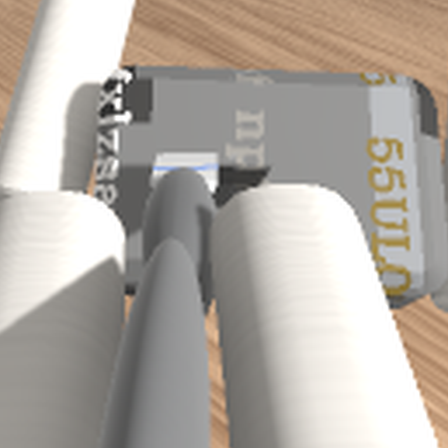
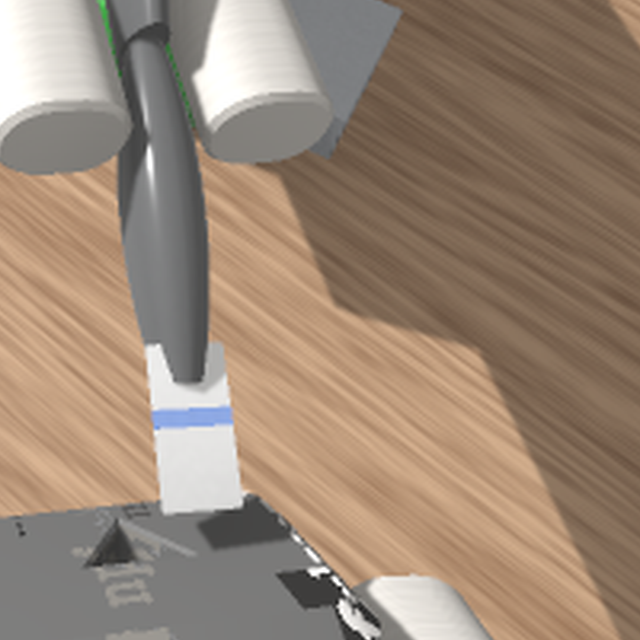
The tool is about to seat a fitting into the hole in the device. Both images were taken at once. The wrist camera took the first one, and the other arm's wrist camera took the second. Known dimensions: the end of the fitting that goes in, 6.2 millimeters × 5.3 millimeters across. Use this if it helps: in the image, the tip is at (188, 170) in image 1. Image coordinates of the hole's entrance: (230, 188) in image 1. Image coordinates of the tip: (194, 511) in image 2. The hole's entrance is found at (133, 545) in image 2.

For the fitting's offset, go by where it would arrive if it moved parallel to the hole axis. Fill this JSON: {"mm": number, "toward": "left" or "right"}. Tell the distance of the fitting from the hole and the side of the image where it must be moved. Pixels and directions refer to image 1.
{"mm": 4.4, "toward": "right"}
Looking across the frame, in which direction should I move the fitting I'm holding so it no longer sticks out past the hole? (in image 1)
To the right.
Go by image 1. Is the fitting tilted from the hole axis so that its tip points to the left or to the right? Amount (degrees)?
right, 3°
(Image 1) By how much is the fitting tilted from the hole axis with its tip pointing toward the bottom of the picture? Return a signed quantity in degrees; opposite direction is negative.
-25
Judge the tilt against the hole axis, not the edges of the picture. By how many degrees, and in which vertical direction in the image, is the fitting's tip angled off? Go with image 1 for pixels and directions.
25° up
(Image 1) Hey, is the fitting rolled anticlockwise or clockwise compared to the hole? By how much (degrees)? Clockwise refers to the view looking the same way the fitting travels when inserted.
anticlockwise, 4°
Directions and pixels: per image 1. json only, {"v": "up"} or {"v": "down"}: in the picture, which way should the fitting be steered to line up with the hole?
{"v": "down"}
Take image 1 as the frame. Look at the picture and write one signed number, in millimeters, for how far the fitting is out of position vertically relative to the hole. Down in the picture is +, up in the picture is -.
-1.4 mm
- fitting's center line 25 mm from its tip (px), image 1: (179, 247)
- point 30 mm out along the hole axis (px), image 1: (248, 115)
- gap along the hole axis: 2.7 mm
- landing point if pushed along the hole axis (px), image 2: (195, 545)
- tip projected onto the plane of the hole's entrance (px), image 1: (188, 175)
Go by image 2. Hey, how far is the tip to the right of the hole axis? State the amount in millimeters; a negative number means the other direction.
4.6
